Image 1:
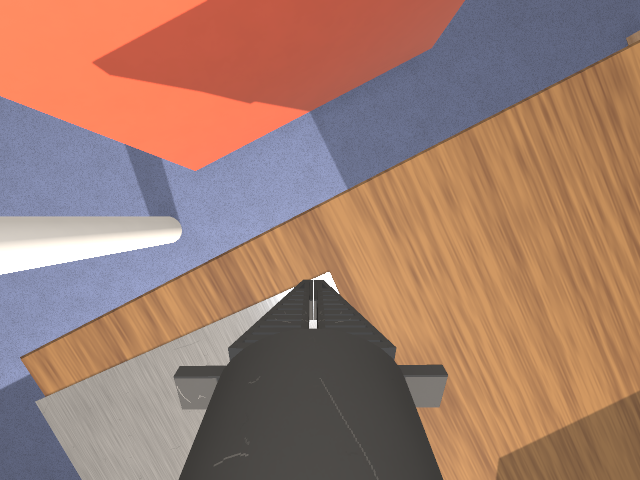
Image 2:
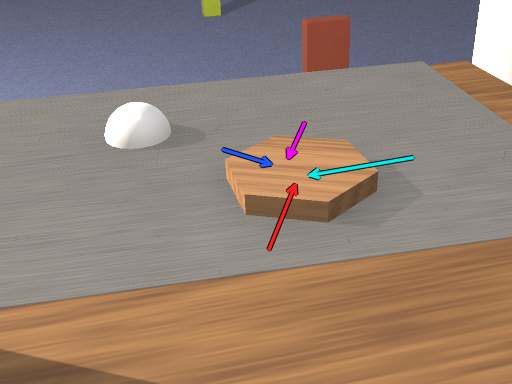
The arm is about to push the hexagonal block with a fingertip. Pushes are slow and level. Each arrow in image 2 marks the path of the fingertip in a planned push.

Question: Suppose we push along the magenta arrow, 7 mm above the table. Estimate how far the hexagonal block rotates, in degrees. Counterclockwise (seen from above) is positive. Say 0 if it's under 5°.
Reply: 11

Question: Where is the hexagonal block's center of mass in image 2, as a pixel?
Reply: (299, 174)
